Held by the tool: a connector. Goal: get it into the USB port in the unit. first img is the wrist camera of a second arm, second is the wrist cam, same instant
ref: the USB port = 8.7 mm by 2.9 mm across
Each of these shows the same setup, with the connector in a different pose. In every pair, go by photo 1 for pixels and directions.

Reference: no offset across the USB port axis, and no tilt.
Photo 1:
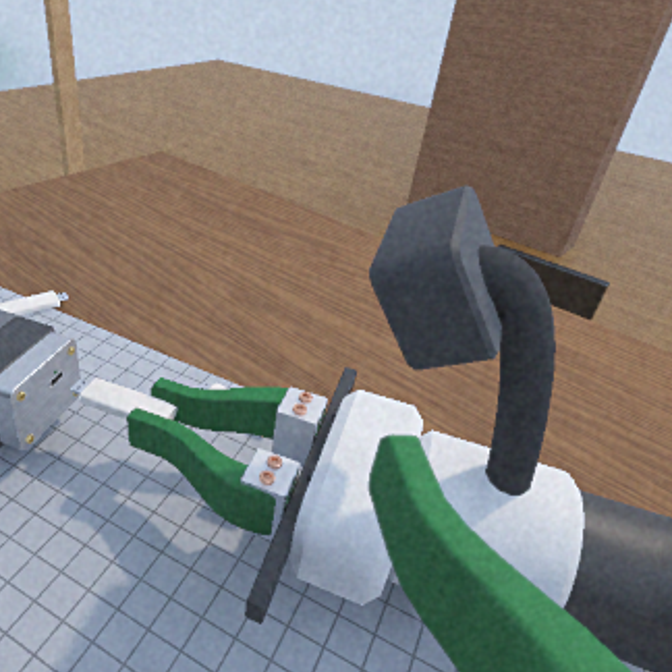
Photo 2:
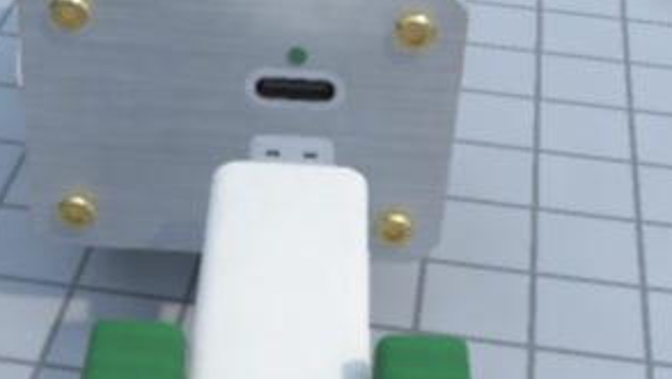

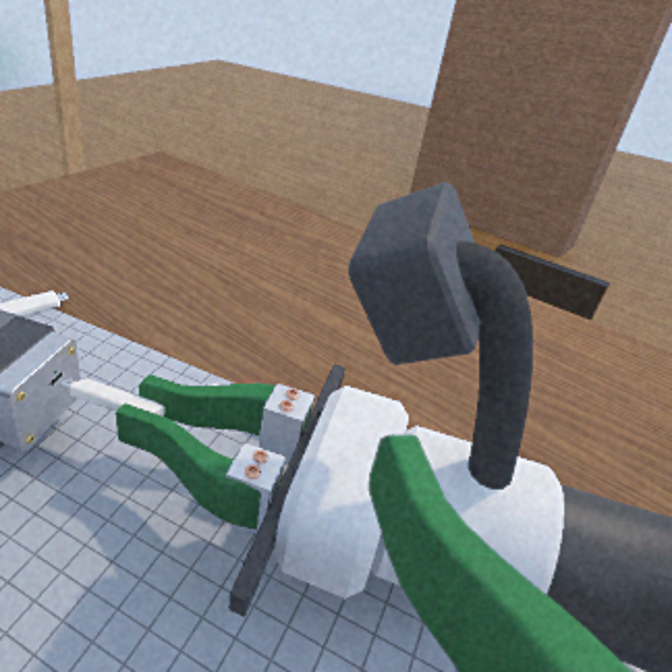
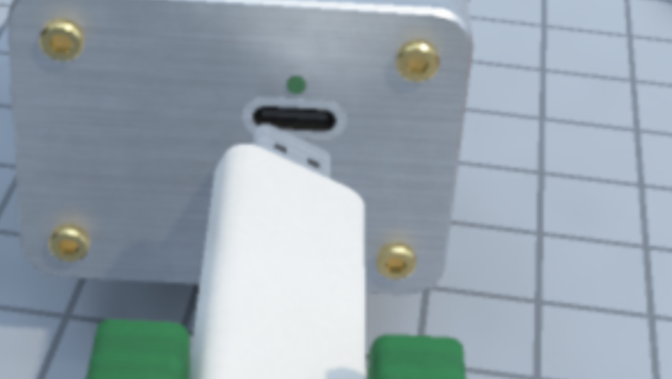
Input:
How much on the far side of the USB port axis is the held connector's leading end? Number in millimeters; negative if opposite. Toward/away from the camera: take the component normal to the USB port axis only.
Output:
0
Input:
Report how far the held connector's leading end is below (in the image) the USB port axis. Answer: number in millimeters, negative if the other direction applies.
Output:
0
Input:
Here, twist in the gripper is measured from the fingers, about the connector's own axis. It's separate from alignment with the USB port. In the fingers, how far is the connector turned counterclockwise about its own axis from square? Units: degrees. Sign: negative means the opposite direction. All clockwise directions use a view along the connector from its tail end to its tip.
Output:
-25
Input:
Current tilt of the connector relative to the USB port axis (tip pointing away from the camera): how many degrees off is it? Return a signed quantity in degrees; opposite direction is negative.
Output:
0
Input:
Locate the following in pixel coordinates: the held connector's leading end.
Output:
(65, 382)

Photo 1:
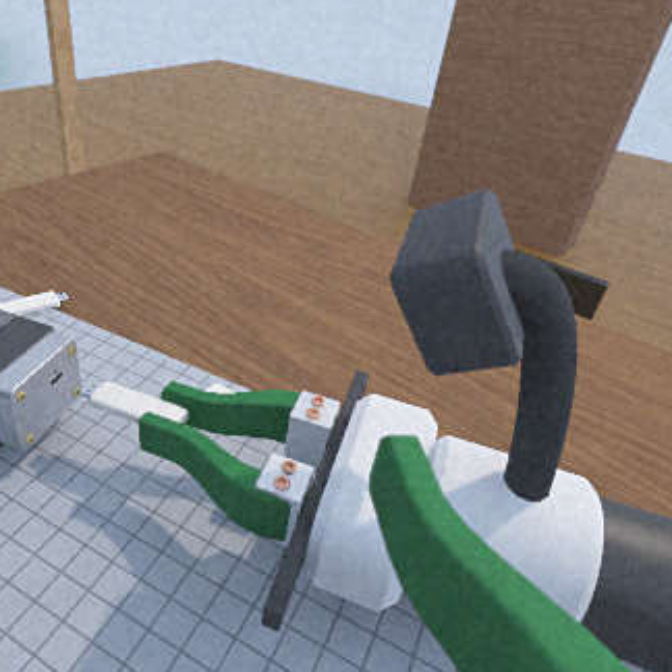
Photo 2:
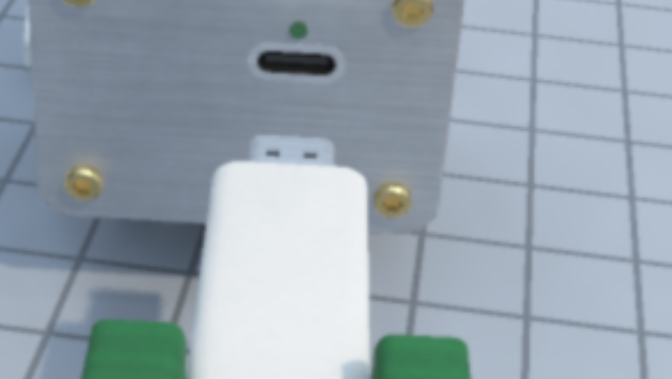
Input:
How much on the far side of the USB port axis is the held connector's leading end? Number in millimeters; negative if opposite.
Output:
0
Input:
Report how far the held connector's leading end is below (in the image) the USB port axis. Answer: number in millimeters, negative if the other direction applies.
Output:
0
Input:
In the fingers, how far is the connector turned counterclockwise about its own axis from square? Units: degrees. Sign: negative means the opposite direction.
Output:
0
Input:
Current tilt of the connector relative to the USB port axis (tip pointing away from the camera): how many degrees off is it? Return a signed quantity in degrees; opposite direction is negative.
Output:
0
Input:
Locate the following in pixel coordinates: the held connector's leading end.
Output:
(85, 388)

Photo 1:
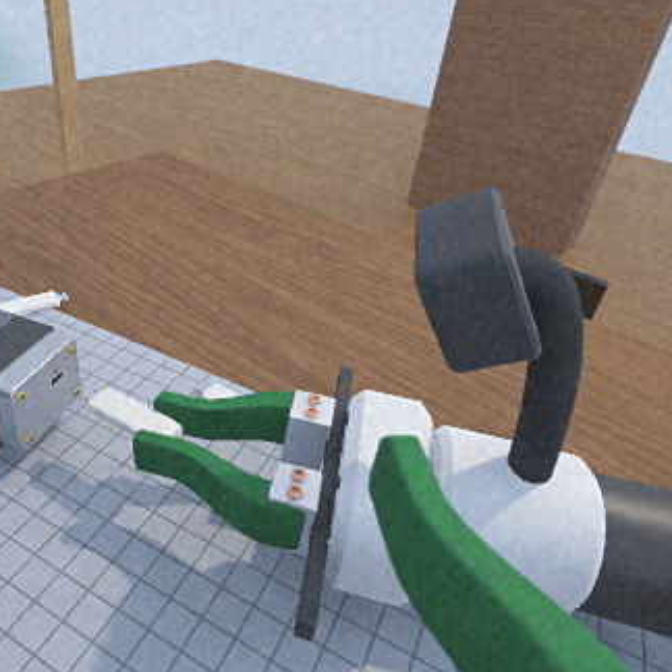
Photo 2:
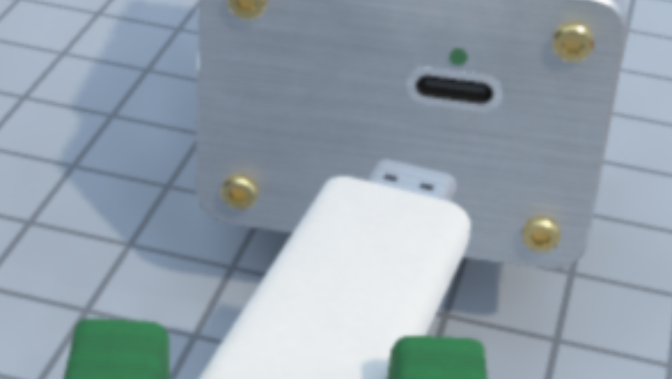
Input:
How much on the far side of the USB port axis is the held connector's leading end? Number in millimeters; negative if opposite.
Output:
-2
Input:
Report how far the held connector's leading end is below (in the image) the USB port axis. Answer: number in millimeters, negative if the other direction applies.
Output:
1
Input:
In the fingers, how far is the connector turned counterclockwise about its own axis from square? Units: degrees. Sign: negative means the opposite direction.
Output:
0
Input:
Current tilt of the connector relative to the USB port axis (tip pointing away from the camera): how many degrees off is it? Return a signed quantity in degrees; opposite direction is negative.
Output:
8
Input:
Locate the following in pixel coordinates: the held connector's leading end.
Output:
(87, 392)

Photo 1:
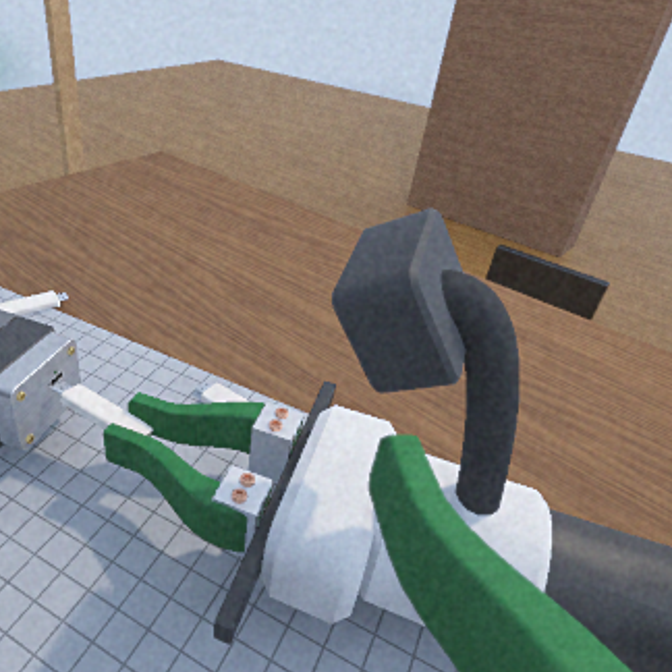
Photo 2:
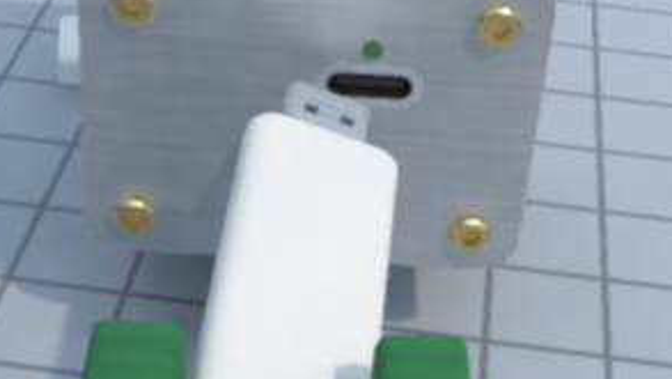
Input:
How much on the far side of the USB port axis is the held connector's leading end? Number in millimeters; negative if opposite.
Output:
-3
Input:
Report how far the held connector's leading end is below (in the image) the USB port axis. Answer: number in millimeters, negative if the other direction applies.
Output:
3
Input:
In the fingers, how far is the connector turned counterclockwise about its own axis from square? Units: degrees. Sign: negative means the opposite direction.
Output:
-17
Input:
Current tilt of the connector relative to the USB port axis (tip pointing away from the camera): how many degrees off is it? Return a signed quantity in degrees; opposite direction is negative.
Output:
-4
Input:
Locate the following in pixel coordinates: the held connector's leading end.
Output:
(57, 385)

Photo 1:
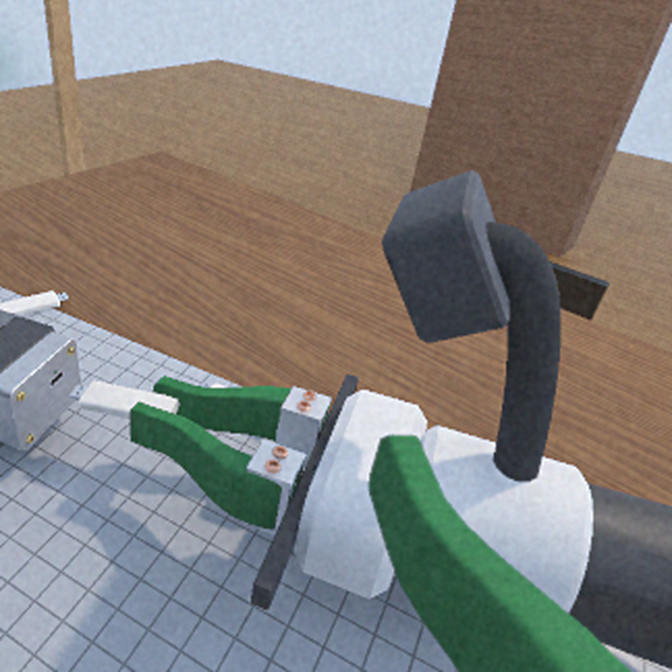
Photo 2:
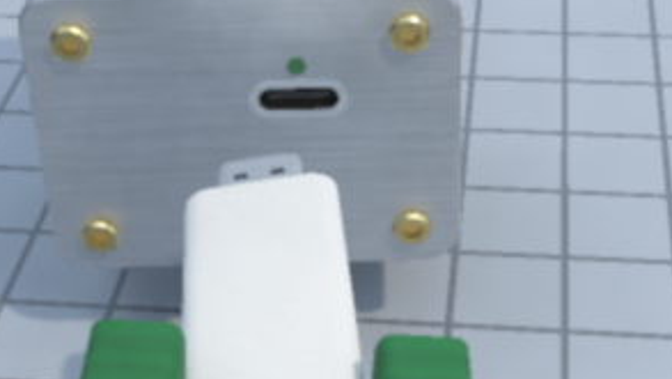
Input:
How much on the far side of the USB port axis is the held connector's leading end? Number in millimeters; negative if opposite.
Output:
-2
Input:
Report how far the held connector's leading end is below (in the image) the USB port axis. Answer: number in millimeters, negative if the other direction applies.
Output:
3
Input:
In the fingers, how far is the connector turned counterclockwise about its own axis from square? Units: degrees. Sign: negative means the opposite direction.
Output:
11
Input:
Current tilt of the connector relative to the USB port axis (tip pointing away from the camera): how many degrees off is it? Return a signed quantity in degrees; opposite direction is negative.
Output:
0
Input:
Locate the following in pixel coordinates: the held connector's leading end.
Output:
(73, 391)
